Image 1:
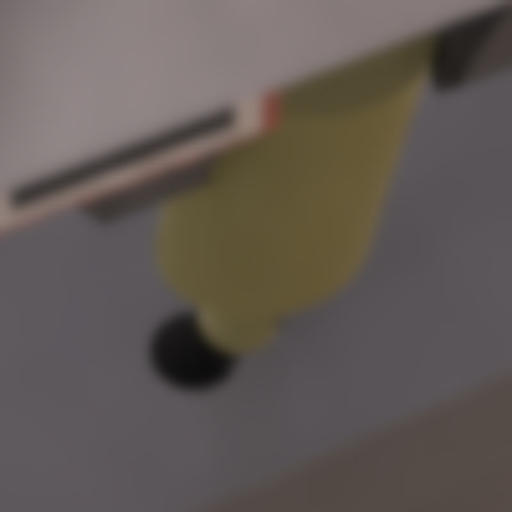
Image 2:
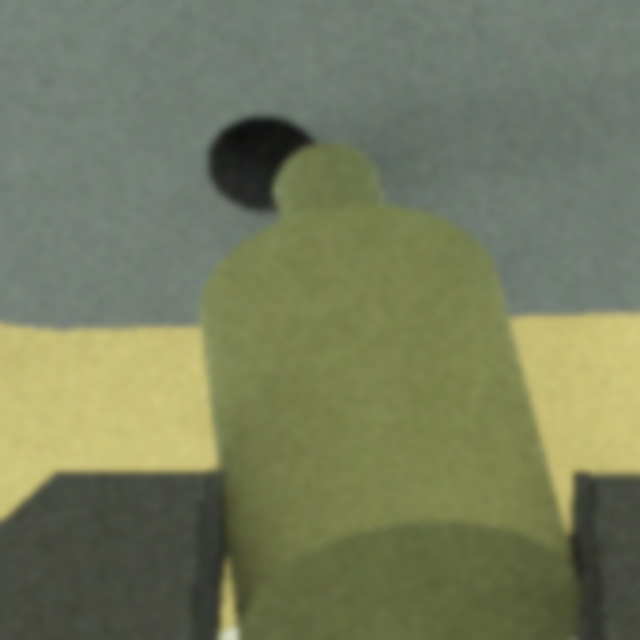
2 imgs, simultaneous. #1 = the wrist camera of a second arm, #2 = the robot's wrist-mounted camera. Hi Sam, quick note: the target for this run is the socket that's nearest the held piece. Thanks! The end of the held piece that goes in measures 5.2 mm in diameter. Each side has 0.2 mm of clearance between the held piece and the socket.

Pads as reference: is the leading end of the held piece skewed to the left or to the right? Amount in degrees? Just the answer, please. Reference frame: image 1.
8° left
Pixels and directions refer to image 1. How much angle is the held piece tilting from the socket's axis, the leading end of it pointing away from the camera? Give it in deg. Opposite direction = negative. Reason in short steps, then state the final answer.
If it were straight, the held piece would be seen about 29° from end-on
It's seen about 33° from end-on
Its tail end leans 33 - 29 = 4° further from the camera, so its leading end points nearer to the camera
=> -4
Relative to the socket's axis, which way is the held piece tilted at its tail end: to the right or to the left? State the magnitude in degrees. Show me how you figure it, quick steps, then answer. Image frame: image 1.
Leading end at [239, 320]
20 mm back along its center line: [289, 147]
If it were straight, that would be at [248, 160]
The difference has a component of 40.1 px to the right
At about 16.8 px/mm, that's 40.1 / 16.8 = 2.4 mm
Its tail end leans asin(2.4 / 20) = 7° that way, so its leading end points to the left
=> 7° right
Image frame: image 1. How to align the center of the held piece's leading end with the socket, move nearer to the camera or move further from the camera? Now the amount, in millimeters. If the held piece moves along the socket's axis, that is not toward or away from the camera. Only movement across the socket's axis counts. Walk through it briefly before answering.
Image 1: leading end at [239, 320], socket at [194, 351]
Image 2: leading end at [327, 184], socket at [265, 164]
Let g be the gap along the axis, d the offset away from image 1's camera, and s the offset to the right in image 1
s ≈ 2.8 mm
In image 1 it looks 2.1 mm out along the axis: 0.47 g + 0.88 d - 0.01 s = 2.1
In image 2 it looks 0.8 mm out along the axis: 0.56 g - 0.77 d + 0.31 s = 0.8
Solving: g = 1.8 mm, d = 1.4 mm
=> 1.4 mm nearer
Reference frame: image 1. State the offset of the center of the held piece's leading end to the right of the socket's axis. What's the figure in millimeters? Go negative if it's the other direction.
2.8
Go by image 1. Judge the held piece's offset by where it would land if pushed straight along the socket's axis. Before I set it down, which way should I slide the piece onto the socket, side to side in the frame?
Left
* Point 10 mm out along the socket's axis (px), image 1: [197, 275]
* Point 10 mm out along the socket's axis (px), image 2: [256, 283]
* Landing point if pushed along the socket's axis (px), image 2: [327, 164]
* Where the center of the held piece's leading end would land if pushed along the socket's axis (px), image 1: [238, 333]
